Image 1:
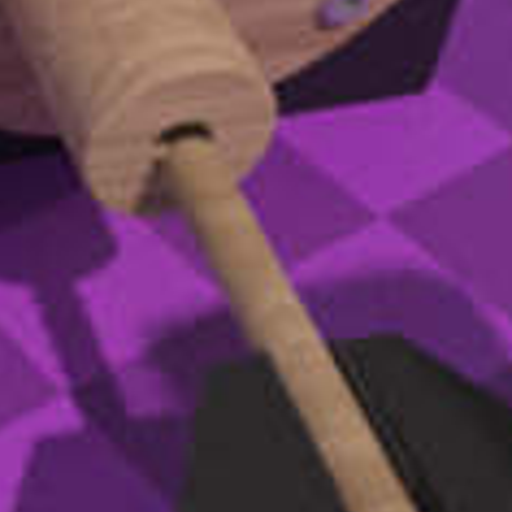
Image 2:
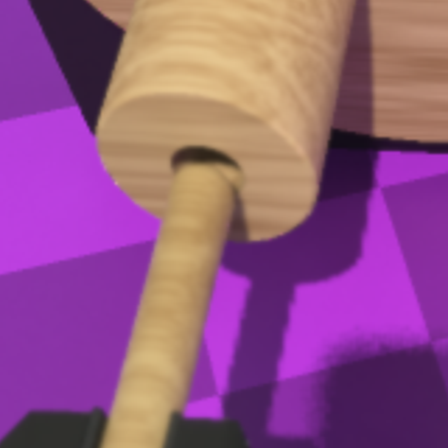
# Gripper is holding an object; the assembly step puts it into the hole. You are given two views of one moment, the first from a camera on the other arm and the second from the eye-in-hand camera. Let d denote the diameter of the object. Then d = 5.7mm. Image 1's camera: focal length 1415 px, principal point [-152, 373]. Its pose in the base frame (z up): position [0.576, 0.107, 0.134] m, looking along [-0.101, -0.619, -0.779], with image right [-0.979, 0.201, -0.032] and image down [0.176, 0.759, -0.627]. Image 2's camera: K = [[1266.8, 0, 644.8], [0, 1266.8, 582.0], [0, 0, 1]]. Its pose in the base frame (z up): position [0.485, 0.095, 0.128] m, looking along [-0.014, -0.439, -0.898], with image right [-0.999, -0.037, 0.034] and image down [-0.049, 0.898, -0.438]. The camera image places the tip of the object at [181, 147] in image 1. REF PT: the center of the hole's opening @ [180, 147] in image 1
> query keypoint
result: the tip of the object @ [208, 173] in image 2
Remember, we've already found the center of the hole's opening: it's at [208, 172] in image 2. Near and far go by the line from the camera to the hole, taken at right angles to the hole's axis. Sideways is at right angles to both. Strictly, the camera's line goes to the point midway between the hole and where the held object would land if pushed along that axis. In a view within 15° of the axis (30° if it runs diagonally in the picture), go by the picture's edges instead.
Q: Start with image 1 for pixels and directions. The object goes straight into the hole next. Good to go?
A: Yes. It's lined up and straight, so guide it straight in.
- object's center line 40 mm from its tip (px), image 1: [351, 470]
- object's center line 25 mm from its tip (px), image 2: [152, 394]
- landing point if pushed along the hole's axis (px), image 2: [208, 172]
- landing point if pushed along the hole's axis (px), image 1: [181, 147]
